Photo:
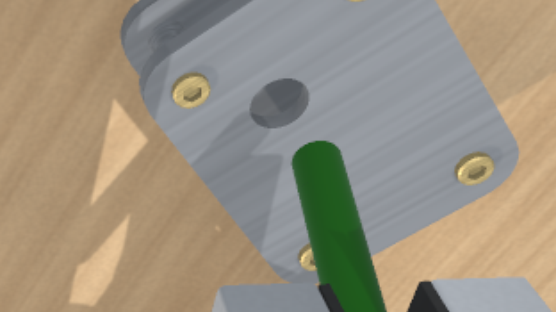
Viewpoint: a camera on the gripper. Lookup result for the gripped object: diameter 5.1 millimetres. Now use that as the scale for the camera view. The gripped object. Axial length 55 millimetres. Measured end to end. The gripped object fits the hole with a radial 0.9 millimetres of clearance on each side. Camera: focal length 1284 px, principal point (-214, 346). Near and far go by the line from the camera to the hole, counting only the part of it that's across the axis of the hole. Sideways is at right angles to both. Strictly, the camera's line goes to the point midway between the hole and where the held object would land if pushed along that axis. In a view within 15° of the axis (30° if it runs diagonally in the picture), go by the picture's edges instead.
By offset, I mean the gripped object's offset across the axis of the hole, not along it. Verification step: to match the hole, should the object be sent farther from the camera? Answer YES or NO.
YES

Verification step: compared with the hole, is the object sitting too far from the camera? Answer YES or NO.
NO

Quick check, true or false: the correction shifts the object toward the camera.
False

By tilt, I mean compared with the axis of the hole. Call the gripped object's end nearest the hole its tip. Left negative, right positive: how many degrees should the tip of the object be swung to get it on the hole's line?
-7°

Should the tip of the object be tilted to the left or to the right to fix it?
The tip should be tilted to the left.
